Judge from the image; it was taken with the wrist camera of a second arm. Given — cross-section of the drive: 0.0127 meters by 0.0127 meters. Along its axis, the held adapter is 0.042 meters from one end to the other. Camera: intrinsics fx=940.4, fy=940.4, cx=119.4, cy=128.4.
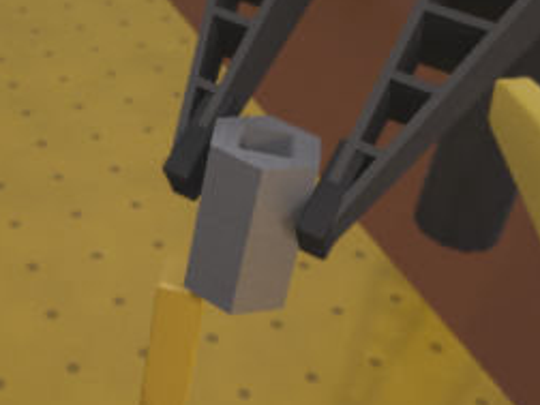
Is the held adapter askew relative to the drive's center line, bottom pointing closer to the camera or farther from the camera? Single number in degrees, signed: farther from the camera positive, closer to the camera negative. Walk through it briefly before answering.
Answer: Bottom at [235, 281]
30 mm back along its center line: [257, 183]
If it were straight, that would be at [254, 190]
The difference has a component of 8.3 px farther from the camera
At about 2.4 px/mm, that's 8.3 / 2.4 = 3.5 mm
Its rear end leans asin(3.5 / 30) = 7° that way, so its bottom points closer to the camera
=> -7
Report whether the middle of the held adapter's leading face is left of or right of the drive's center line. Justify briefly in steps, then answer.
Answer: Bottom at [235, 281], drive at [185, 274]
Gap along the axis ≈ 4.5 mm
Pushed straight on, it lands at [232, 294]
Its miss has a component of 50.2 px right
Scale that way ≈ 3.78 px/mm
Offset = 50.2 / 3.78 = 13.3 mm
=> right
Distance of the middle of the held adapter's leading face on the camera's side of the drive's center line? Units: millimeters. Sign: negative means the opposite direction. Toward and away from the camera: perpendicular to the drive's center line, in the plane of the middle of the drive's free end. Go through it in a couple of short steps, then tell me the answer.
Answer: Bottom at [235, 281], drive at [185, 274]
Gap along the axis ≈ 4.5 mm
Pushed straight on, it lands at [232, 294]
Its miss has a component of 10.2 px closer to the camera
Scale that way ≈ 2.54 px/mm
Offset = 10.2 / 2.54 = 4.0 mm
=> +4.0
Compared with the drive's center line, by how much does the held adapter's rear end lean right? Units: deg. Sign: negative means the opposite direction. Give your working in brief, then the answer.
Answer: Bottom at [235, 281]
30 mm back along its center line: [257, 183]
If it were straight, that would be at [254, 190]
The difference has a component of 1.9 px right
At about 4.13 px/mm, that's 1.9 / 4.13 = 0.5 mm
Its rear end leans asin(0.5 / 30) = 1° that way, so its bottom points left
=> +1
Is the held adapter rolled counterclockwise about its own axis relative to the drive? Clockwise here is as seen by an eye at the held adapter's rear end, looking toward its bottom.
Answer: yes
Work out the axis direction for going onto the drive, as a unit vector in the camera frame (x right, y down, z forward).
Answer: [-0.09, 0.83, 0.55]
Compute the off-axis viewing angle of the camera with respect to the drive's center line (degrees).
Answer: 48
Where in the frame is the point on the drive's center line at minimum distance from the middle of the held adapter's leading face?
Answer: [187, 261]
